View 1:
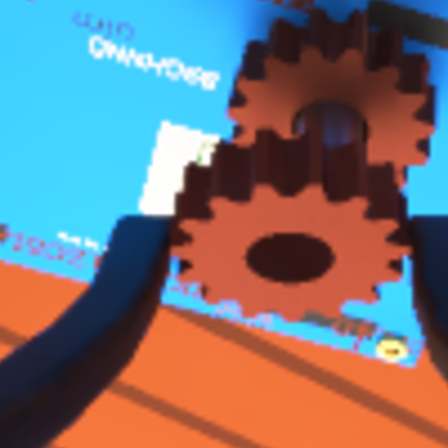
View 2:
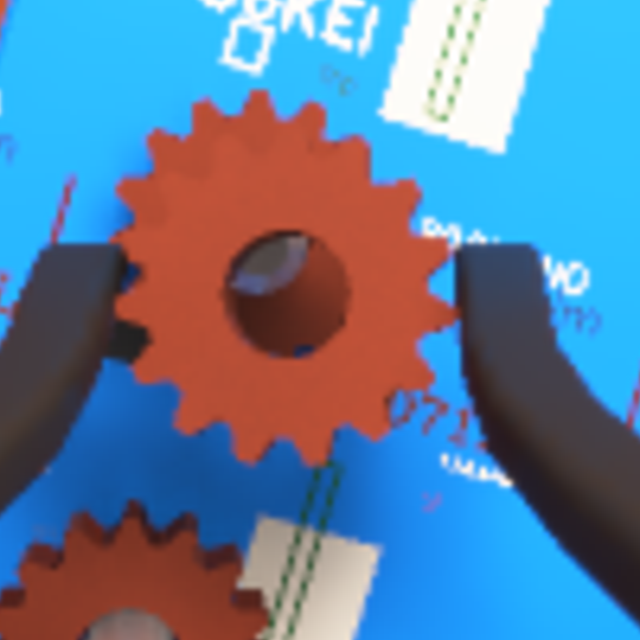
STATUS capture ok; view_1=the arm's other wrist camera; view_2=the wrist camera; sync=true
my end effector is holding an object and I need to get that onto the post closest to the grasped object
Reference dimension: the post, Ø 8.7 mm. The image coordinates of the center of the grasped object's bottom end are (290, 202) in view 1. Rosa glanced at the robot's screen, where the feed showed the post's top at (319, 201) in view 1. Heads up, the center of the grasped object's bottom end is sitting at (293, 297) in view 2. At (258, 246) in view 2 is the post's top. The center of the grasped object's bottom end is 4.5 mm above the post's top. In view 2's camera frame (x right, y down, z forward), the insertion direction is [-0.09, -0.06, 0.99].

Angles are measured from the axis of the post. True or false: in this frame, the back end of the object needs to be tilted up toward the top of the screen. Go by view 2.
False

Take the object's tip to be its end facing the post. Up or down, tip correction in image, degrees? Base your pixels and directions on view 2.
Up 8°

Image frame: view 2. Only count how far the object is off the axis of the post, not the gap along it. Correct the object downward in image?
No

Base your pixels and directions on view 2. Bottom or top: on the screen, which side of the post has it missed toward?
bottom

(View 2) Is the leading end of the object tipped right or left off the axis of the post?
Right

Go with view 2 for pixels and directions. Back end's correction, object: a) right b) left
a

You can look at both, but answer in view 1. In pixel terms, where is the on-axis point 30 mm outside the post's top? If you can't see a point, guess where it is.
(289, 394)

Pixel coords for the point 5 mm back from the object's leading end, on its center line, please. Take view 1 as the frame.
(290, 235)

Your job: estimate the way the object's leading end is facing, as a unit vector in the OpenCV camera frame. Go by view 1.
[-0.02, -0.79, 0.61]

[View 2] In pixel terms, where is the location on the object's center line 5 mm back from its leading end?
(289, 295)

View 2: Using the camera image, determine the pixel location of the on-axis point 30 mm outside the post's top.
(267, 278)

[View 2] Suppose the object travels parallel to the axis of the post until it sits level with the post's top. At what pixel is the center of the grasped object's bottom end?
(291, 292)

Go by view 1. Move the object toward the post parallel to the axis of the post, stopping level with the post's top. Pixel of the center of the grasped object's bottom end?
(295, 176)
